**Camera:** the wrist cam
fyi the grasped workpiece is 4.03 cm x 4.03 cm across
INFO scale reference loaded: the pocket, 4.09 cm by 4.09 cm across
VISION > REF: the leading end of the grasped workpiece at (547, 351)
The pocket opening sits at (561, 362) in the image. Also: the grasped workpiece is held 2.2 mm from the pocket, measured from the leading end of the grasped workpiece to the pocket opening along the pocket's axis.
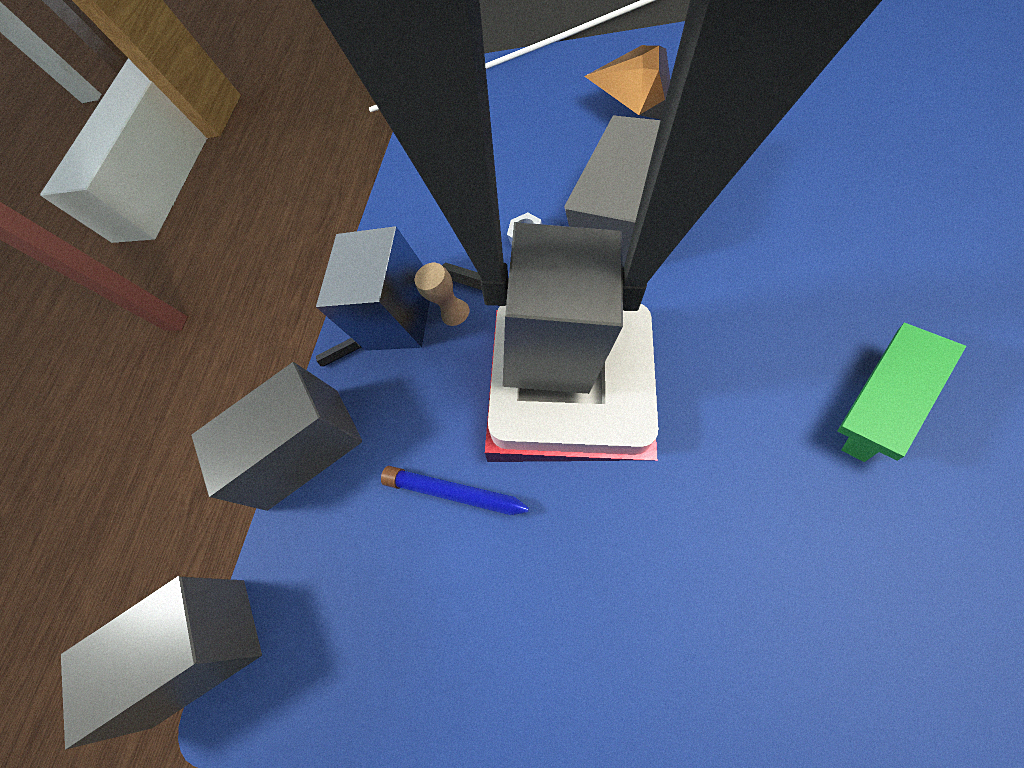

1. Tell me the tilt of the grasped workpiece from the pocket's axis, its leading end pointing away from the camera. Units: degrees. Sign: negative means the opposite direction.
+1
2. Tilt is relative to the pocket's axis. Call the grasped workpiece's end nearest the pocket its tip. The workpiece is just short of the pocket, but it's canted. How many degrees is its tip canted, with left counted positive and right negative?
+5°
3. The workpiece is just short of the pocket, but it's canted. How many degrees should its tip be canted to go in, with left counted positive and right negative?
-5°
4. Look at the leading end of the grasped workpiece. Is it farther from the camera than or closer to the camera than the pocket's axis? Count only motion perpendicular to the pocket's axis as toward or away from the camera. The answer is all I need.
Farther
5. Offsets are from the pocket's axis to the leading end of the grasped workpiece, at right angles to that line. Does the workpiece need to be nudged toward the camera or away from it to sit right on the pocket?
Toward it
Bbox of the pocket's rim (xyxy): [517, 324, 605, 404]
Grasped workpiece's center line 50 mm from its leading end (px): (560, 295)
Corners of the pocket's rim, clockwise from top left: (521, 324), (604, 327), (605, 404), (517, 400)
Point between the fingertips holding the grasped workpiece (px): (561, 298)
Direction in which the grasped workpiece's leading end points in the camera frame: [-0.03, 0.37, 0.93]
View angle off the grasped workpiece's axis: 26°
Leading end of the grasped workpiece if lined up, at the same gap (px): (562, 360)
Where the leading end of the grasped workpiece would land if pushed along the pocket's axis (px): (547, 353)
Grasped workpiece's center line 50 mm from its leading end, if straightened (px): (550, 292)
